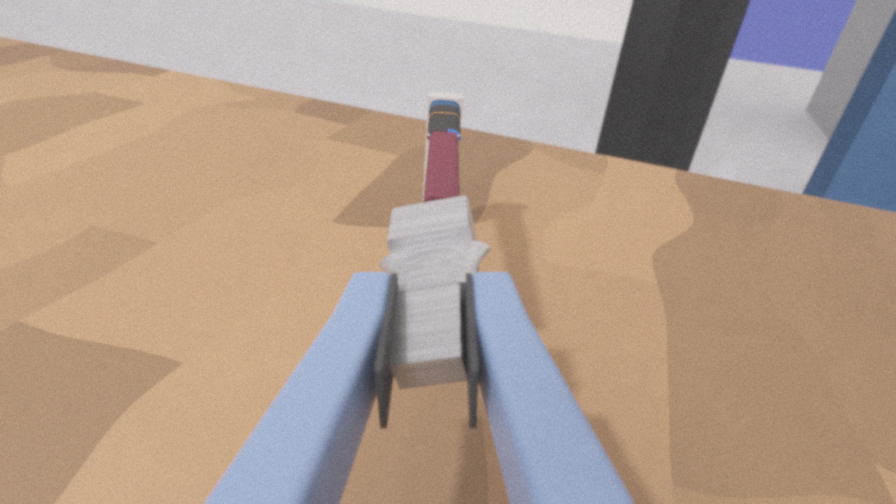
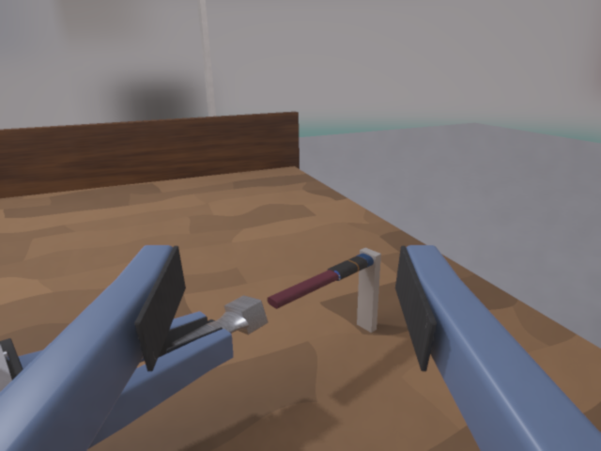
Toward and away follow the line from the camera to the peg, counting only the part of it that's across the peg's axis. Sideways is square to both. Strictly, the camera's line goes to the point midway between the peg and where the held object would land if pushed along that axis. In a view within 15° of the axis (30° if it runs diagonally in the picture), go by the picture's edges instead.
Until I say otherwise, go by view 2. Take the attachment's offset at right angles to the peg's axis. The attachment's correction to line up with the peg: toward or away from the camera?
Toward

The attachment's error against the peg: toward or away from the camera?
Away

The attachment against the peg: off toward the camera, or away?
away

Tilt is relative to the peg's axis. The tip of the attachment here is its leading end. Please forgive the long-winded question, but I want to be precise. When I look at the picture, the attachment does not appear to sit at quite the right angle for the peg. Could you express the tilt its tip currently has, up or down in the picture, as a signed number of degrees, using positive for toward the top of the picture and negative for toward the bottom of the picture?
+4°

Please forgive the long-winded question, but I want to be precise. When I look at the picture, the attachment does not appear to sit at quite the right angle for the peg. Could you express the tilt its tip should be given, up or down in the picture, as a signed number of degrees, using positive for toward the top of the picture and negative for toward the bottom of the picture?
-4°

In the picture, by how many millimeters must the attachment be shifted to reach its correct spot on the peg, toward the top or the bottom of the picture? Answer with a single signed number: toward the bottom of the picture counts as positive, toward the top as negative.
+1.2 mm

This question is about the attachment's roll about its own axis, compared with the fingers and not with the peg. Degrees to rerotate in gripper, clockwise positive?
+12°

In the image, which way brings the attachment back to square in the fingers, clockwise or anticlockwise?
clockwise

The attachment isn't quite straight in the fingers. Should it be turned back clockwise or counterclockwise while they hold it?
It should be turned back clockwise, 12 degrees.

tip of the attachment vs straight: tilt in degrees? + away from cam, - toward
-3°

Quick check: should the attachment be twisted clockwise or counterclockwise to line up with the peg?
clockwise

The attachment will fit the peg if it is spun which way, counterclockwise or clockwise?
clockwise

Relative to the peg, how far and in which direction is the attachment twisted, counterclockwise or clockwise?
It's twisted 16° counterclockwise.
